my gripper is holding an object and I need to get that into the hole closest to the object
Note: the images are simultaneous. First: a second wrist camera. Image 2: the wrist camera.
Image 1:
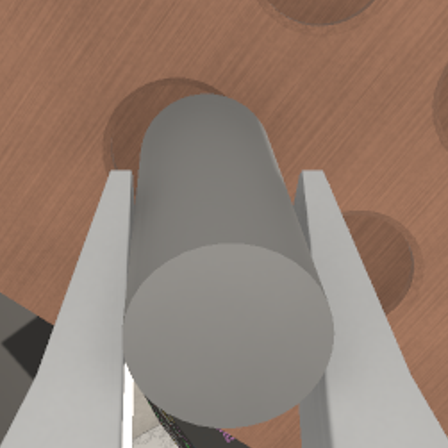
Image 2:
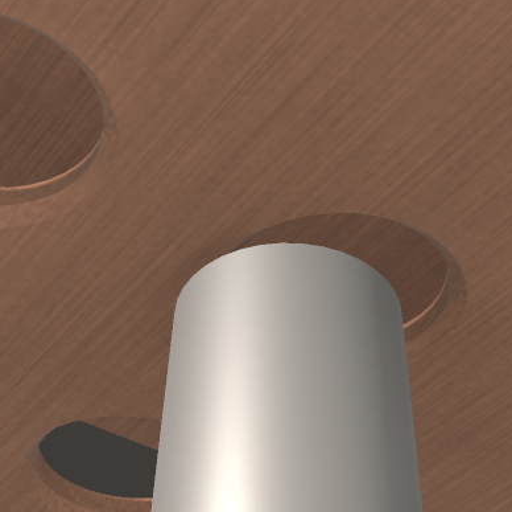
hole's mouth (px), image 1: [176, 151]
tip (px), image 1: [205, 157]
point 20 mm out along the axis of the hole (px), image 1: [176, 191]
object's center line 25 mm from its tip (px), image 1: [212, 214]
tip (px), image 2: [288, 321]
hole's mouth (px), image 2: [337, 302]
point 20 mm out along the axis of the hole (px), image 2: [348, 509]
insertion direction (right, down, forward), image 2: [0.00, -0.58, 0.81]
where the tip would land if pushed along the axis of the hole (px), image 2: [288, 300]
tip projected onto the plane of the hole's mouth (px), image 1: [205, 153]

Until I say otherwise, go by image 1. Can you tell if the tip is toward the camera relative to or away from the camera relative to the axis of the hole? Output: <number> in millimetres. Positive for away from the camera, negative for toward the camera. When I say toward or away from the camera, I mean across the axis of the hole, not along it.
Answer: 0.6

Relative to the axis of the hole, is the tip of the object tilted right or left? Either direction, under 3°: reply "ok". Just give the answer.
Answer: ok

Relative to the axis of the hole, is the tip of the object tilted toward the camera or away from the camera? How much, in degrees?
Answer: toward, 1°

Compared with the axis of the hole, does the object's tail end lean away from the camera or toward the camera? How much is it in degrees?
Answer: away, 1°
